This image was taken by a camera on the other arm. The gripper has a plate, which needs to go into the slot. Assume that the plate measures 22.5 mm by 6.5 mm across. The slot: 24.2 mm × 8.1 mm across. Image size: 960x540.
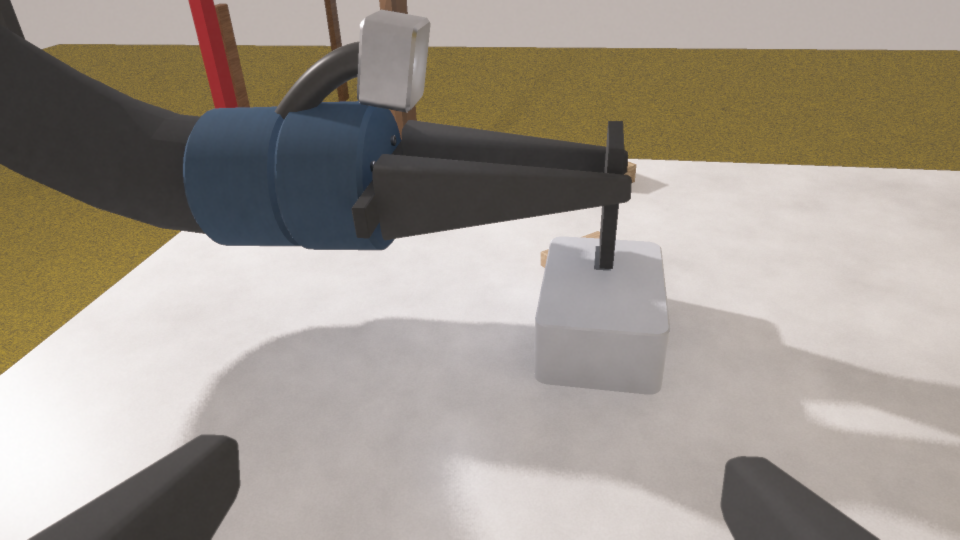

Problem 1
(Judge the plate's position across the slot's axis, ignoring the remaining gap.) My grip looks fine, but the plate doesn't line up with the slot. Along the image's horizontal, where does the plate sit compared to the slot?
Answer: To the right of it.
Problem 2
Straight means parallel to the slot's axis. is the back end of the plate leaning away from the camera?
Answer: no
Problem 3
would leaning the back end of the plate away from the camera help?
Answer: yes
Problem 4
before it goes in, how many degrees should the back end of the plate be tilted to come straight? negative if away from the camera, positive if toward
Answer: -12.6°
